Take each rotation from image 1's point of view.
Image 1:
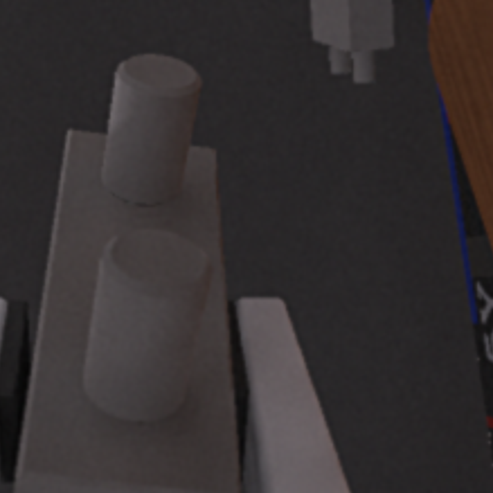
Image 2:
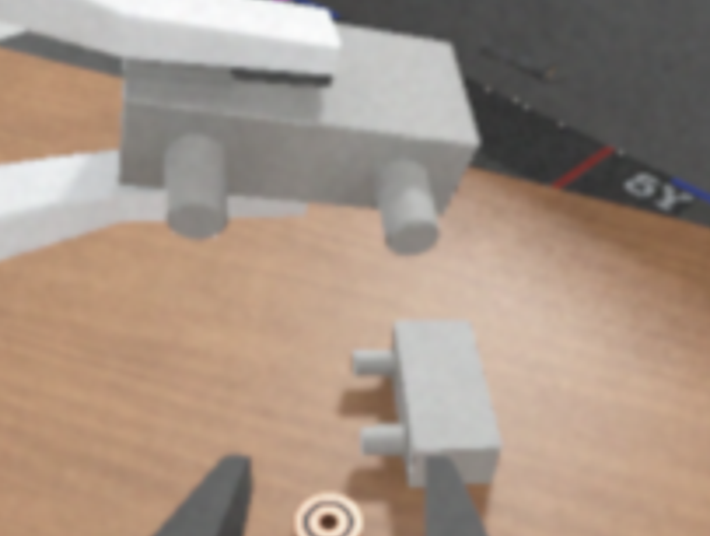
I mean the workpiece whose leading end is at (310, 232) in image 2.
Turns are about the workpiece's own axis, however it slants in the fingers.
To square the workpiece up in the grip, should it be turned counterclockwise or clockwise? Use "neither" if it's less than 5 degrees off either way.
neither
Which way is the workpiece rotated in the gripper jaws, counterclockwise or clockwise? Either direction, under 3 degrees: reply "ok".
ok
